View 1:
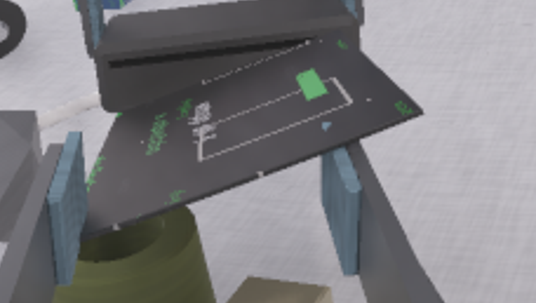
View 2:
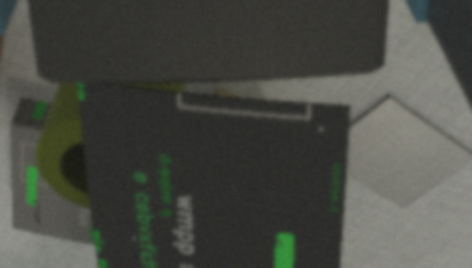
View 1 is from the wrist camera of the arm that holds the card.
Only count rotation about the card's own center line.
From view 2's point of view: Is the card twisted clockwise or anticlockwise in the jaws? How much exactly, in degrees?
19 degrees clockwise
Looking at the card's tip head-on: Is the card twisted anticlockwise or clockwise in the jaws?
Clockwise
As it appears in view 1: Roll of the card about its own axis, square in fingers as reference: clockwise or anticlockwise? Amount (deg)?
19 degrees anticlockwise
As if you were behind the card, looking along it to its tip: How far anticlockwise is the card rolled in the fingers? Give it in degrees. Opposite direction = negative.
19
